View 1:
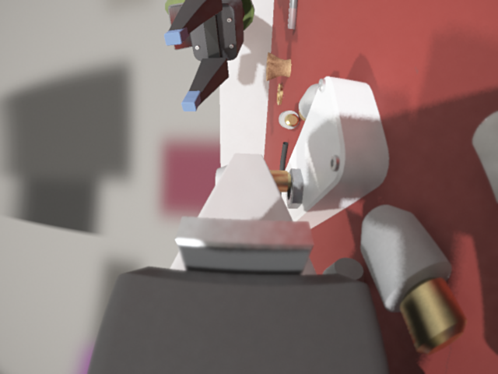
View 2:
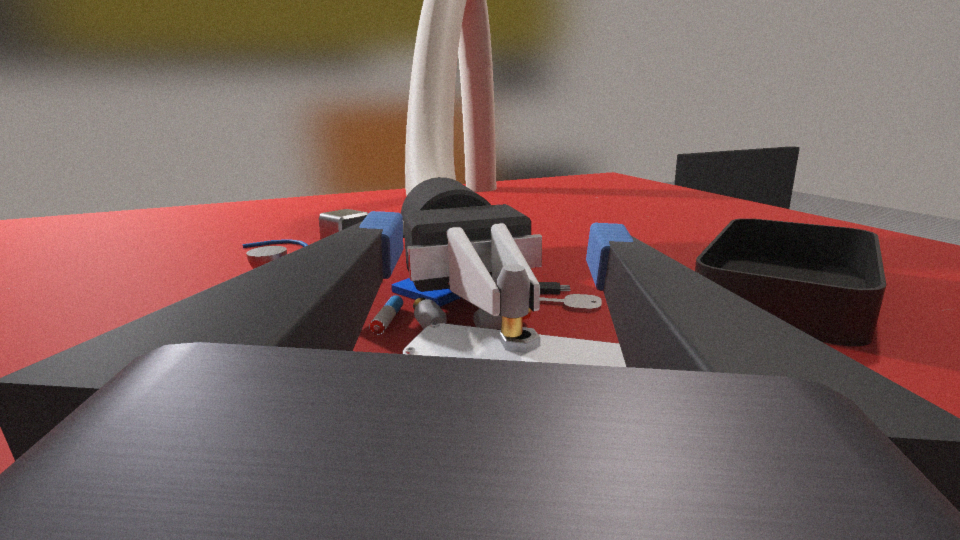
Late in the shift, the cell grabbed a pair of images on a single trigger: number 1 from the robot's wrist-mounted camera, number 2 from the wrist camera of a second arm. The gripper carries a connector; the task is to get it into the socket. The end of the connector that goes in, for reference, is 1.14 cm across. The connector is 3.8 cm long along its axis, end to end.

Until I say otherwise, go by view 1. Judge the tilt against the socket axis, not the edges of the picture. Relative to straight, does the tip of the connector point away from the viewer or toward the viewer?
toward

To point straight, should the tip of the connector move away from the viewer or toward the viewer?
away

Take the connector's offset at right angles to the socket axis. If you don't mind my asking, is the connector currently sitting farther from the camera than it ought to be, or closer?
closer

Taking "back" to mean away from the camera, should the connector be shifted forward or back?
back

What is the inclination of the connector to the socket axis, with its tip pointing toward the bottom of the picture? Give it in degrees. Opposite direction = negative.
0

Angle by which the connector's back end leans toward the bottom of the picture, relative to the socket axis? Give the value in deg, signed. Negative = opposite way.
0
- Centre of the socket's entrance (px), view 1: [289, 188]
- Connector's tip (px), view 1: [289, 181]
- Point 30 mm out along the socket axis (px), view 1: [233, 186]
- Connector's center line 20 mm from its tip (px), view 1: [251, 180]
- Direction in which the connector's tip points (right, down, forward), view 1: [1.00, 0.03, -0.03]
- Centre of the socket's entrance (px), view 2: [520, 334]
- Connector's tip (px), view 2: [511, 334]
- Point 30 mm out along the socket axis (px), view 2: [520, 281]
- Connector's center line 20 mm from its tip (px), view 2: [512, 300]
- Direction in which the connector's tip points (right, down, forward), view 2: [-0.01, 0.94, 0.33]
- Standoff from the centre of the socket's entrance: 0.3 mm
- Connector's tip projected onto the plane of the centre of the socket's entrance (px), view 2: [511, 335]
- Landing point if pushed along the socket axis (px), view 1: [290, 181]
